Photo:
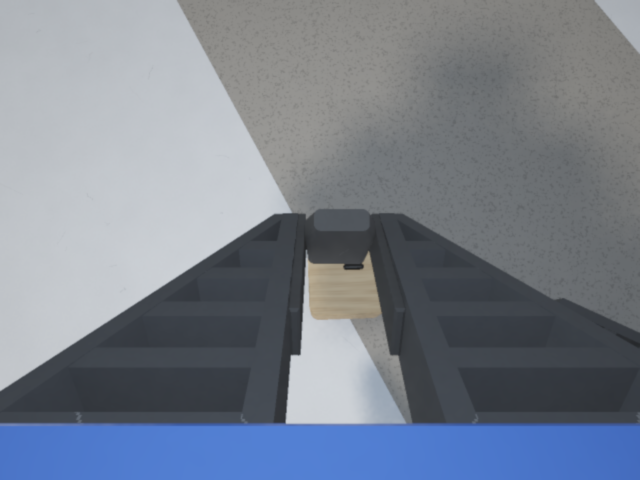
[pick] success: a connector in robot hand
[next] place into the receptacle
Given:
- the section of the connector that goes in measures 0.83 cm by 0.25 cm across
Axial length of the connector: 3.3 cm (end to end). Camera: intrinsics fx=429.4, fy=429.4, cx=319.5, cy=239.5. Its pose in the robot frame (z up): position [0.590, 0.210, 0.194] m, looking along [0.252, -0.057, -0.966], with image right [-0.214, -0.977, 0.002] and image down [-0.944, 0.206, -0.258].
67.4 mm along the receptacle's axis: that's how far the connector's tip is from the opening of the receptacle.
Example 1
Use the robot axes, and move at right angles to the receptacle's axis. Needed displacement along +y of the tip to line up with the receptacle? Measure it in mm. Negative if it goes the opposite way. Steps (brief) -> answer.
Move right ≈ 10.1 mm, along [-0.21, -0.98, 0.00]
Move toward the bottom of the picture ≈ -11.7 mm, along [-0.98, 0.21, 0.00]
y: 10.1 × -0.98 + -11.7 × 0.21 = -12.4 mm
Final answer: -12.4
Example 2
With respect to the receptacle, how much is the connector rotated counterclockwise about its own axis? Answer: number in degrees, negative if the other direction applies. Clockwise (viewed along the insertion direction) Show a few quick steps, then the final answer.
Across its tip, its midline runs from (318, 259) to (351, 259)
Matched to the receptacle, that would run from (318, 259) to (351, 258)
So it's rolled about 2° clockwise
Final answer: -2
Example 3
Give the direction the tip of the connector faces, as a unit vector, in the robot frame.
[0.00, 0.00, -1.00]
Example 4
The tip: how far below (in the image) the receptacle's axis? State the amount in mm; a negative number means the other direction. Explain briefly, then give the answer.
Tip at (335, 259), receptacle at (353, 266)
Gap along the axis ≈ 67.4 mm
Pushed straight in, it lands at (329, 295)
Its miss has a component of 28.5 px toward the bottom of the picture
Scale that way ≈ 2.43 px/mm
Offset = 28.5 / 2.43 = 11.7 mm
Final answer: 11.7
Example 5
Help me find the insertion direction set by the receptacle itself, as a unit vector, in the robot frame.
[0.00, 0.00, -1.00]
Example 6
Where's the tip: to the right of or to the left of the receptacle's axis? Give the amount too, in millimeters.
10.1 mm left
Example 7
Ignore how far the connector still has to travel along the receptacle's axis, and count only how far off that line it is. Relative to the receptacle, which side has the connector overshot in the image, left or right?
Left
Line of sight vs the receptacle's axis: 12°
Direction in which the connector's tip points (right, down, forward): [0.00, 0.26, 0.97]
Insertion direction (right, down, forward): [0.00, 0.26, 0.97]
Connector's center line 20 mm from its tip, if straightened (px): (338, 238)
